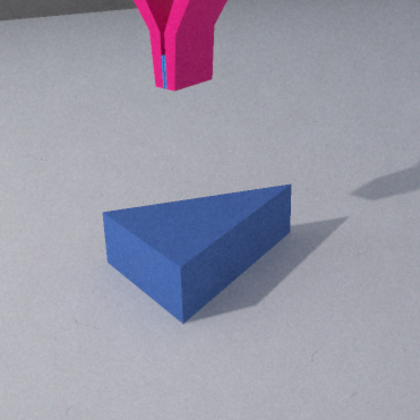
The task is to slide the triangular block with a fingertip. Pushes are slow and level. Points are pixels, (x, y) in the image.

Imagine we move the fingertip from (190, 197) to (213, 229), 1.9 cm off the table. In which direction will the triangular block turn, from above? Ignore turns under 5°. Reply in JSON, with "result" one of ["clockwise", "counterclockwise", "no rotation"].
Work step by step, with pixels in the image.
In the image, it goes mostly down.
The center of mass is at (195, 244). Projected to the push's height, it's at (194, 231).
The push's line passes right of the center of mass.
Pushing down, right of the center of mass, turns it clockwise.
Answer: {"result": "clockwise"}
